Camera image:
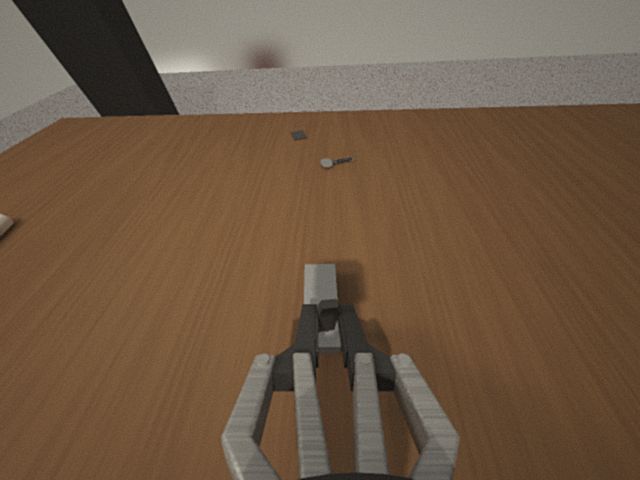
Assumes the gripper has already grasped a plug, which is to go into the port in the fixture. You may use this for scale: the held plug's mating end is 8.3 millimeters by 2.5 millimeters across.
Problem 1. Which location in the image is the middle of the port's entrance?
(322, 329)

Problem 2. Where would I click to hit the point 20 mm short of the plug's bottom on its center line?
(326, 319)

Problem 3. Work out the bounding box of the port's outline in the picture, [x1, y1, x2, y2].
[316, 327, 329, 332]

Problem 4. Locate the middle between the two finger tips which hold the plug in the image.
(327, 311)

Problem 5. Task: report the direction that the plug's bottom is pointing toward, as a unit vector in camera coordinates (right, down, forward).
[0.00, 0.62, 0.78]

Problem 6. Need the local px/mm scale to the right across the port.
1.5

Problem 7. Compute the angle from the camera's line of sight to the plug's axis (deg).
16

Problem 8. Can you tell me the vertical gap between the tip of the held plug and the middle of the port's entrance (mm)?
1.1

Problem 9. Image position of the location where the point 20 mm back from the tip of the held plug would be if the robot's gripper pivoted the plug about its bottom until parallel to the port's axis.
(325, 319)

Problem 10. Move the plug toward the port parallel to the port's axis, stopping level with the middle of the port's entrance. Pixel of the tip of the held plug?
(325, 330)

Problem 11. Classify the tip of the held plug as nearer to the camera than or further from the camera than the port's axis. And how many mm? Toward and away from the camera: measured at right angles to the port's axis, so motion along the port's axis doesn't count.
0.3 mm nearer

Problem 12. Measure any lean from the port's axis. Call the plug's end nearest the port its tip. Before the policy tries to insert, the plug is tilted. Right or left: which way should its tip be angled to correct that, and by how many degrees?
Right, 3 degrees

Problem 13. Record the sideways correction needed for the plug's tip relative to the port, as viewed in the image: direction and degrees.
Right, 3°

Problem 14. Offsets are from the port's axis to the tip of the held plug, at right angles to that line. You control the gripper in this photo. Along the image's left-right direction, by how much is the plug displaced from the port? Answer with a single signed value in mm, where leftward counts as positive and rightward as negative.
-1.6 mm

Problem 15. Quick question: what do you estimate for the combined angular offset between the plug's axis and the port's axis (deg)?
3
